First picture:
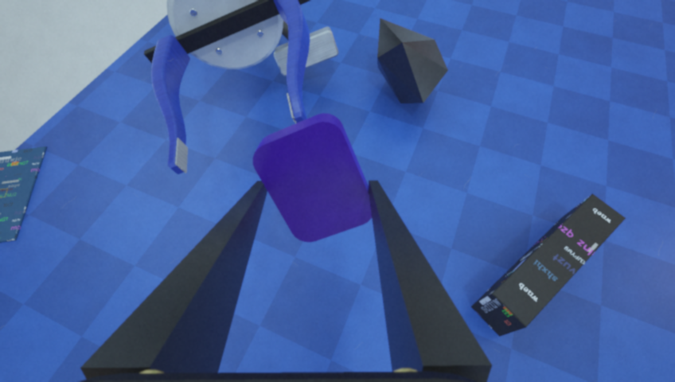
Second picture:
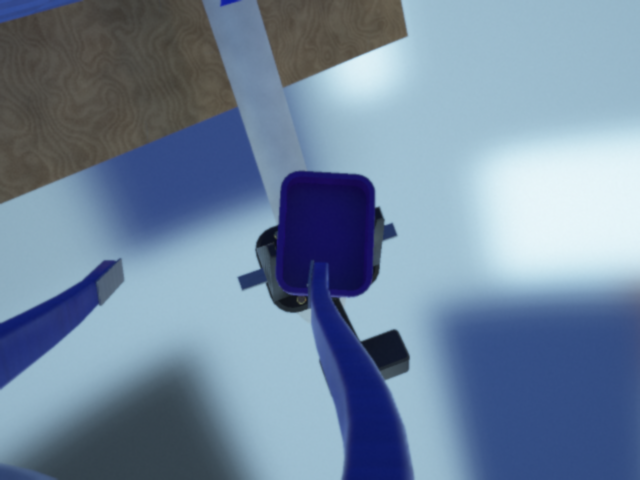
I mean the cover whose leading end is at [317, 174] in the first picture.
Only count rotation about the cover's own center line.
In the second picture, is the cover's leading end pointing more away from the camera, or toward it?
Toward

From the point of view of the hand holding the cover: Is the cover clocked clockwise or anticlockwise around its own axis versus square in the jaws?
Anticlockwise

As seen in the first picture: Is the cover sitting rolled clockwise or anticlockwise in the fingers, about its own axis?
Anticlockwise

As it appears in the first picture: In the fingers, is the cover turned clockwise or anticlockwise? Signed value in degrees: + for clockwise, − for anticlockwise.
-22

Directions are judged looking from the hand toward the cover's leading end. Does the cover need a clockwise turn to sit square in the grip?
Yes

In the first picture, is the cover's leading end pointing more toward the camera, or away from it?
Away
